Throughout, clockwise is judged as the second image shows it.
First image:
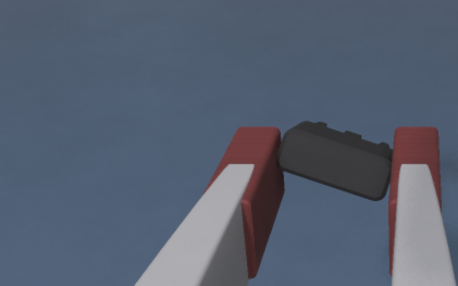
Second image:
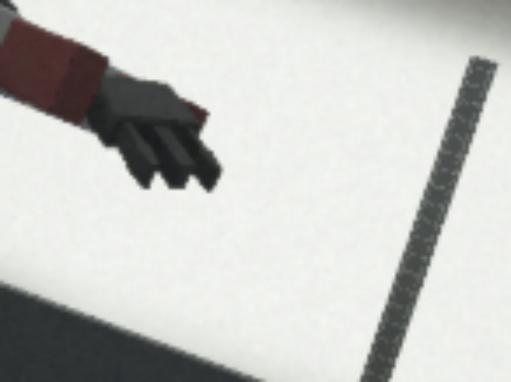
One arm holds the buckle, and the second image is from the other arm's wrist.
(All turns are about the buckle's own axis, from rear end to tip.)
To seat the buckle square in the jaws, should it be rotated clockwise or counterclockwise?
clockwise

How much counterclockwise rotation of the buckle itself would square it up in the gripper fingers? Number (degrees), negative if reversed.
-18

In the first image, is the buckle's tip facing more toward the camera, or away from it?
away
